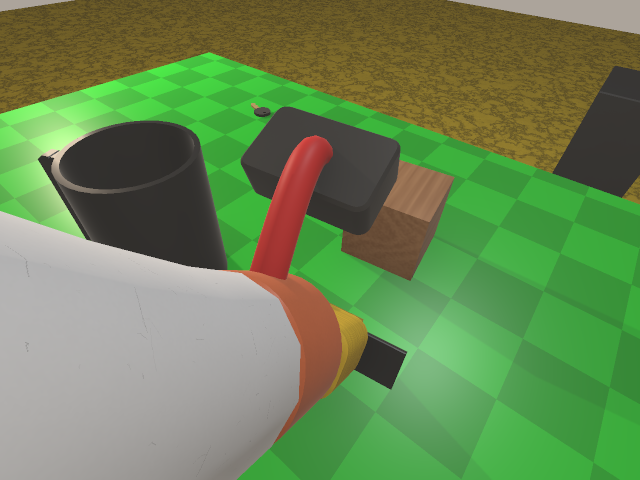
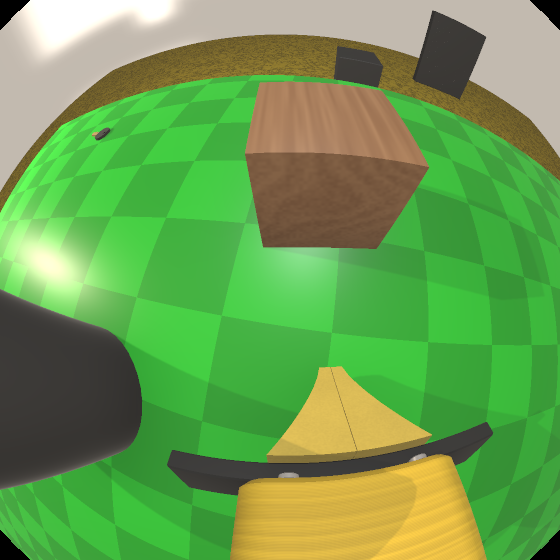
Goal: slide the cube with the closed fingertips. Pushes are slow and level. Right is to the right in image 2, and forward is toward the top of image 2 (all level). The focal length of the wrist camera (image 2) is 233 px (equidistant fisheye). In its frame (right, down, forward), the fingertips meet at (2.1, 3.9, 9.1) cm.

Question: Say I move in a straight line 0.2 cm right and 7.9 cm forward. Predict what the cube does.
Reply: It slides along with almost no turn.

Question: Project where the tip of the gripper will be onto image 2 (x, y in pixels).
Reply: (322, 213)

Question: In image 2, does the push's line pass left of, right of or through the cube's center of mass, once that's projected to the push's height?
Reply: Through it
